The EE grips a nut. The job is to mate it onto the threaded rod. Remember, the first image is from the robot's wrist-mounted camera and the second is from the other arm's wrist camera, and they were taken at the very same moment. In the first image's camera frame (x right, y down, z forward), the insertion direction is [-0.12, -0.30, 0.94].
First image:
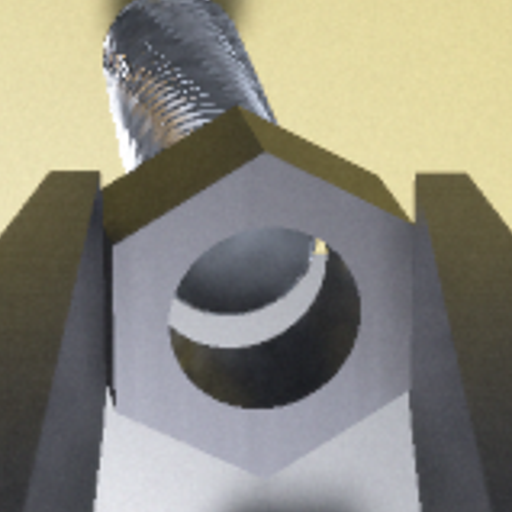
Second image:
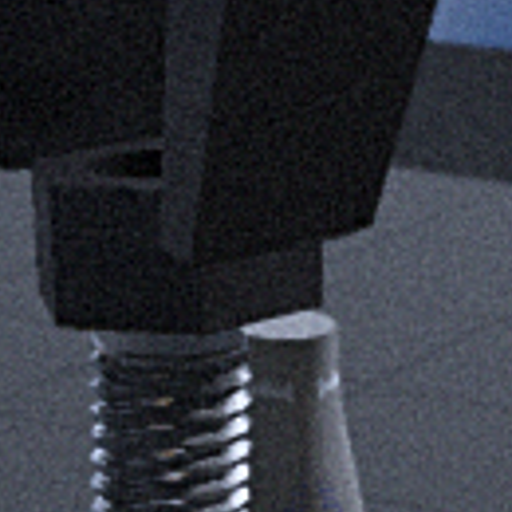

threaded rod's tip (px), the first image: (232, 239)
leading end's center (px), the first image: (236, 262)
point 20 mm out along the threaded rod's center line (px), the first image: (271, 357)
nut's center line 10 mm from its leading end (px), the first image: (265, 318)
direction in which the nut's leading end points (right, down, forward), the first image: [-0.19, -0.29, 0.94]
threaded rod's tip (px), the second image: (169, 333)
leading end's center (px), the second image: (178, 301)
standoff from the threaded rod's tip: 2 mm
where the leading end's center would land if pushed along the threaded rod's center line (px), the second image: (178, 331)
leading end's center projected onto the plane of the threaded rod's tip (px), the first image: (232, 249)
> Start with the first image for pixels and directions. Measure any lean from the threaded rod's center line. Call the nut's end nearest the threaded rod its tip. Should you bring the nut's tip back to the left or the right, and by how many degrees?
The right, 3.6°
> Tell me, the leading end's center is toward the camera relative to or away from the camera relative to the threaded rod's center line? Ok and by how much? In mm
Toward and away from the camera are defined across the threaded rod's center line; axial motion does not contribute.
1 mm away
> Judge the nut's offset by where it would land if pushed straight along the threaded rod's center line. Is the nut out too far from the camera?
Yes
